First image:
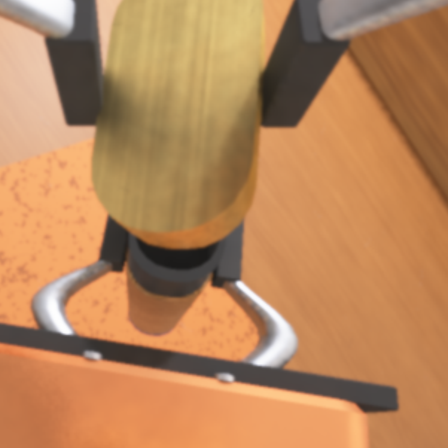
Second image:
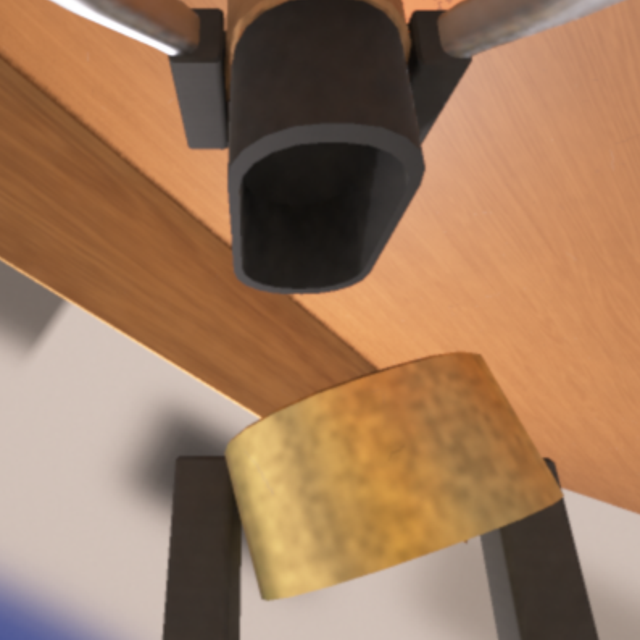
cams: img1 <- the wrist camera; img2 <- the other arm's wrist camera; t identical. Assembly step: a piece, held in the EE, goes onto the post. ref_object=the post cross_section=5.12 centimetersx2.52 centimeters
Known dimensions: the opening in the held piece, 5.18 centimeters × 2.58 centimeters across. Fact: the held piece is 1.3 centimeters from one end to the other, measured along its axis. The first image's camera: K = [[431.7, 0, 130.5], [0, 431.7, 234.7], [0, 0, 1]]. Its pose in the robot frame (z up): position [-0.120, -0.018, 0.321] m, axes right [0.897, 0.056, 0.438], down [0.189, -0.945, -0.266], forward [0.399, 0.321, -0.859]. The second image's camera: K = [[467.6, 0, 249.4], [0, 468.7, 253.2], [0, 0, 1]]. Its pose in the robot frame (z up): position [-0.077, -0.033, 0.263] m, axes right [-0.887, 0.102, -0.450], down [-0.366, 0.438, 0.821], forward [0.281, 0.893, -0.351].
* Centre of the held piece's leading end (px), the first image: (188, 119)
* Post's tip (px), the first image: (183, 189)
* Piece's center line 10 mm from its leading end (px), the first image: (178, 93)
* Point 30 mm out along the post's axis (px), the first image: (199, 126)
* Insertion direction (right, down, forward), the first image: [0.00, 0.32, 0.95]
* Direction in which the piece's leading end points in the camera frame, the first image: [0.31, 0.24, 0.92]
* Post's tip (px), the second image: (311, 235)
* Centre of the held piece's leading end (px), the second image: (336, 435)
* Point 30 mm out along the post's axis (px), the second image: (321, 440)
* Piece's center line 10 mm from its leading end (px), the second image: (367, 518)
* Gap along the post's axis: 29.2 mm
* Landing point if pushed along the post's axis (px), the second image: (324, 241)
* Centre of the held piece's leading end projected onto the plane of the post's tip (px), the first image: (175, 181)

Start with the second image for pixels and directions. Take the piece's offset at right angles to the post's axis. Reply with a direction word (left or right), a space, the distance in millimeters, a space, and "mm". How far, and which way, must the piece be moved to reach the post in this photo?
left 2.0 mm

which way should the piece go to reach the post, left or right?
left

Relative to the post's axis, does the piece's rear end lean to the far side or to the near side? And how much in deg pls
Near side, 3.9°

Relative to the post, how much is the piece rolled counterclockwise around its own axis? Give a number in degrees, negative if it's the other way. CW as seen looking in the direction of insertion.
1.0

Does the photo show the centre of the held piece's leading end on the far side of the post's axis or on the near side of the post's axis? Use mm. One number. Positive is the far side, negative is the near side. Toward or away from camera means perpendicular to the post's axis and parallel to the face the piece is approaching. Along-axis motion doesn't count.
2.2

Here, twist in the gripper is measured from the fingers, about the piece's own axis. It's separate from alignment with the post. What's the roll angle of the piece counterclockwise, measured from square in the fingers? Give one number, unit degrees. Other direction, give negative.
-6.8

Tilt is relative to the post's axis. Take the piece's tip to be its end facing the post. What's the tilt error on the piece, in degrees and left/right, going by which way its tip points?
18.0° left

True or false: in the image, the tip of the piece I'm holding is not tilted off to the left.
False

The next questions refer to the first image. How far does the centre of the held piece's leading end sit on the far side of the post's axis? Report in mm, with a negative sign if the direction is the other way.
1.6

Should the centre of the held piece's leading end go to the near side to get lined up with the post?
Yes
